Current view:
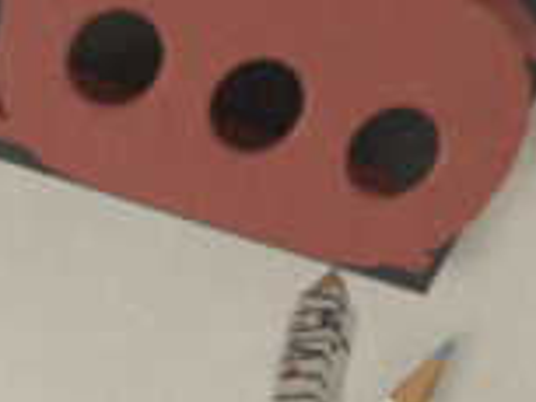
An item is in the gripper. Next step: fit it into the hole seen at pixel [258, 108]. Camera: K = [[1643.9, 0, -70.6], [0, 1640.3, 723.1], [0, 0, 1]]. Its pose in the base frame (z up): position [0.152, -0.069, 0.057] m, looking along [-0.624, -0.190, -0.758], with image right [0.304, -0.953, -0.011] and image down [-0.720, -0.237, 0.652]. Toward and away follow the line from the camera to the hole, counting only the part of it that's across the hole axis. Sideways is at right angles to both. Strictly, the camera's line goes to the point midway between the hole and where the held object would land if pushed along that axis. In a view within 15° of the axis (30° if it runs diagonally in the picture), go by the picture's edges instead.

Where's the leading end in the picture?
(334, 269)

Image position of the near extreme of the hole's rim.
(241, 66)

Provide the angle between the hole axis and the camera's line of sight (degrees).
22°

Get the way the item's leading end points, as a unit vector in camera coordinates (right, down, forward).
[0.28, -0.60, 0.75]

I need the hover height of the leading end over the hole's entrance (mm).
38.1 mm

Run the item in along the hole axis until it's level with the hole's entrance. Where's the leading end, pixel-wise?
(289, 154)

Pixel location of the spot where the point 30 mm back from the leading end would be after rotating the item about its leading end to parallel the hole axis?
(380, 384)

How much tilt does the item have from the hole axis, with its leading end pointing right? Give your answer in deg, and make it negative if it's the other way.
13

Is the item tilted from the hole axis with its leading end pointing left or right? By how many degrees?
right, 13°

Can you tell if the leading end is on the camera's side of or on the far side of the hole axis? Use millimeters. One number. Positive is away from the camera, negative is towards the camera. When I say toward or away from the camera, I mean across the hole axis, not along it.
8.4

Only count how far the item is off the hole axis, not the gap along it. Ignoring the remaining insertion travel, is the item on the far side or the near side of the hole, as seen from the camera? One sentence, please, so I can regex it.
It is on the far side.

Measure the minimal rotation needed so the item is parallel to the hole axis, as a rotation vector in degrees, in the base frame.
[15, 3, 0]

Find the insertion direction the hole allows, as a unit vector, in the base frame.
[0.00, 0.00, -1.00]

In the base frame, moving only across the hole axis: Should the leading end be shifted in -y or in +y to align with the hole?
+y

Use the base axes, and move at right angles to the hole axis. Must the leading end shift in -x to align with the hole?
no

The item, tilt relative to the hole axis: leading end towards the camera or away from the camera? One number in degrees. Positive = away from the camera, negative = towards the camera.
9

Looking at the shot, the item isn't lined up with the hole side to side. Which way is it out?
Right

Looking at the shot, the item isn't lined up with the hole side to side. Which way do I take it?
Left

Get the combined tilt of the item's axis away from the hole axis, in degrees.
16°
